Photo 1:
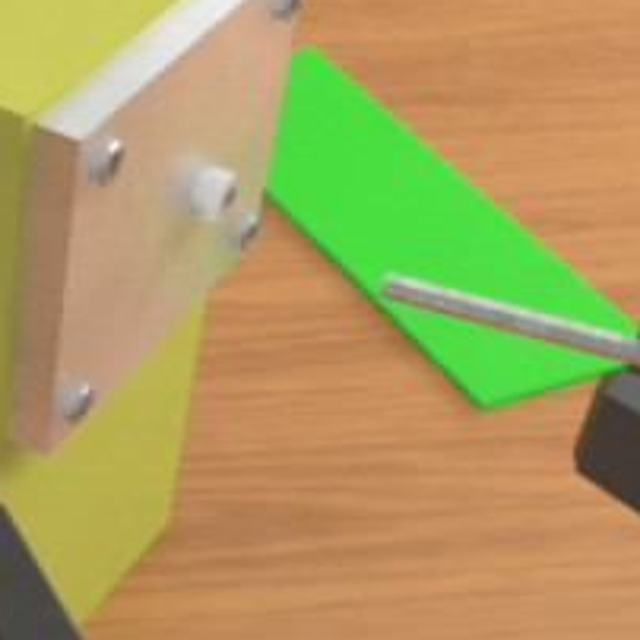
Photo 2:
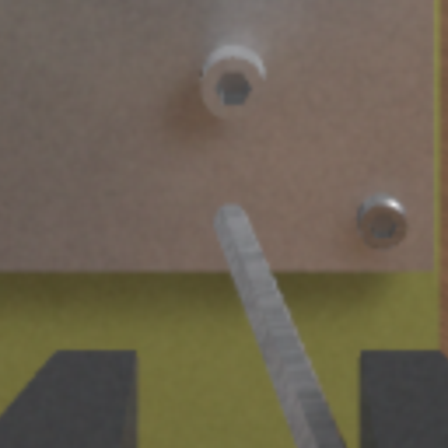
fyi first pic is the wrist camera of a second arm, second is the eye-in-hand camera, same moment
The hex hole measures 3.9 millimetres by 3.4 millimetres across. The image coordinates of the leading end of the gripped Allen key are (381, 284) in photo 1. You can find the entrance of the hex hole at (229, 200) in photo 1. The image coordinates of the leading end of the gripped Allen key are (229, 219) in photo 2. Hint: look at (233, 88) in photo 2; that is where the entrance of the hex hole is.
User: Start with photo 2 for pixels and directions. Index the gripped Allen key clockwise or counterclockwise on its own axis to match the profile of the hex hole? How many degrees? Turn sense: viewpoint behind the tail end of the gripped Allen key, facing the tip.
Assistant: 0 degrees
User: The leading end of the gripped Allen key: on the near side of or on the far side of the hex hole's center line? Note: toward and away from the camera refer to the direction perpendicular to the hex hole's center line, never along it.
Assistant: Far side
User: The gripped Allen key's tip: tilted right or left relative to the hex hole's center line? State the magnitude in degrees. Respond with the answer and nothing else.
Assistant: Left, 11 degrees
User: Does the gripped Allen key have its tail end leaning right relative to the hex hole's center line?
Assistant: Yes
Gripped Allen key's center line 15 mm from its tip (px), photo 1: (503, 317)
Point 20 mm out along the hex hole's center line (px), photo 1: (374, 254)
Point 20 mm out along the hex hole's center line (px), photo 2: (230, 166)
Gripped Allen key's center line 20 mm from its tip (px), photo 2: (279, 342)
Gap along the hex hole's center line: 21.8 mm
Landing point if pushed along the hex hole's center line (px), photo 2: (232, 126)
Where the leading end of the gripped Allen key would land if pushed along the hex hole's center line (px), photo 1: (224, 224)
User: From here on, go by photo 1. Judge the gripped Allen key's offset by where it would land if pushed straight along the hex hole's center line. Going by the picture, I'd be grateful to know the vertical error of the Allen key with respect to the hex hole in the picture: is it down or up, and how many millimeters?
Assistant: Down, 3.1 mm
